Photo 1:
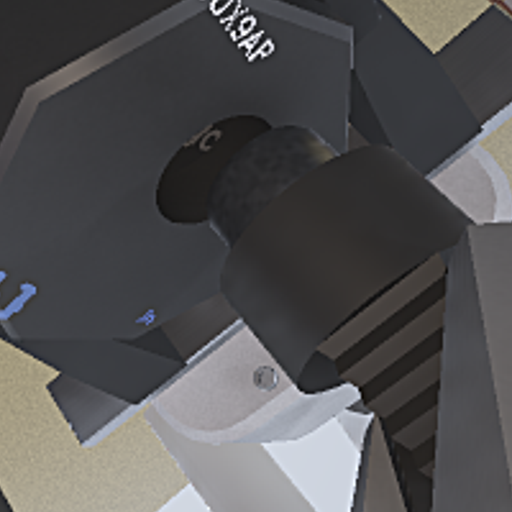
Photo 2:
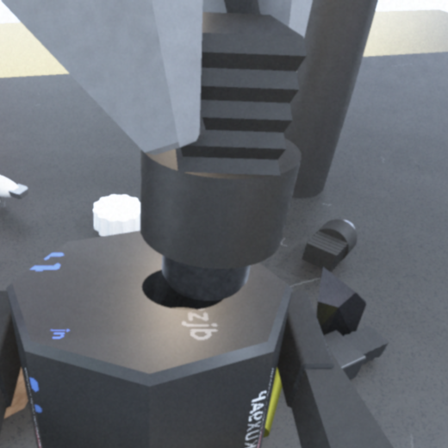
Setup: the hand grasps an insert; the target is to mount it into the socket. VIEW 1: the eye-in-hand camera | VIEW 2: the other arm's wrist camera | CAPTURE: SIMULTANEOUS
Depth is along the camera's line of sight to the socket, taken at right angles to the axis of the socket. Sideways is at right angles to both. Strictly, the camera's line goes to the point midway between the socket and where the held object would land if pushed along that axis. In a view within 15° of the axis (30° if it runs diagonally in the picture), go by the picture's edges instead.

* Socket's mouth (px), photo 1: (216, 172)
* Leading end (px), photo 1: (256, 174)
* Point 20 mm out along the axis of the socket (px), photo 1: (314, 292)
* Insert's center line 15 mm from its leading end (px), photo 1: (340, 264)
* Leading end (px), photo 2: (203, 277)
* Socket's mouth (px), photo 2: (184, 286)
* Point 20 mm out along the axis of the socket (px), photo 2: (190, 179)
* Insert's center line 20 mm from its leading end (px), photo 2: (217, 168)
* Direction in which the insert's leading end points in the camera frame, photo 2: [-0.04, 0.77, 0.63]
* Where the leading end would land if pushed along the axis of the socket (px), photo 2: (202, 291)
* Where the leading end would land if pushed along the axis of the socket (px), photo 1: (243, 159)

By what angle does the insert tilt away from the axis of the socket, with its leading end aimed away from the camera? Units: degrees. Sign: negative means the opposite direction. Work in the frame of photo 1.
-6

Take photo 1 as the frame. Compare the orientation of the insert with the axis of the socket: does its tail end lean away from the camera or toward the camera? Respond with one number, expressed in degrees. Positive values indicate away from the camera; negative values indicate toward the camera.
6

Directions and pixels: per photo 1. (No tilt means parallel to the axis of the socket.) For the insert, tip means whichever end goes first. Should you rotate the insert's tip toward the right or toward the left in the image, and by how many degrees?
Toward the right, 2°

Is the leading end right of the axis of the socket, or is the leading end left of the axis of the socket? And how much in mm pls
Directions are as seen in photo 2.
3.4 mm right

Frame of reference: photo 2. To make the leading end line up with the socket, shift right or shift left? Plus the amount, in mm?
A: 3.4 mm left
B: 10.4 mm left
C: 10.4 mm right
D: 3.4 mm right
A
